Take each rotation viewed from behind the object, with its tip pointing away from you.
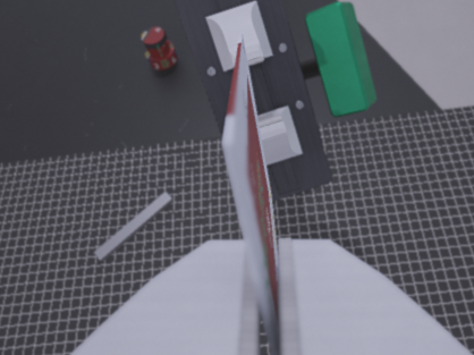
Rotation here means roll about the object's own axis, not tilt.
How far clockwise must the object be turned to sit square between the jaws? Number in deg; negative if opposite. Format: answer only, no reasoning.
+9
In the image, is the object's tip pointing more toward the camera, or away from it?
away
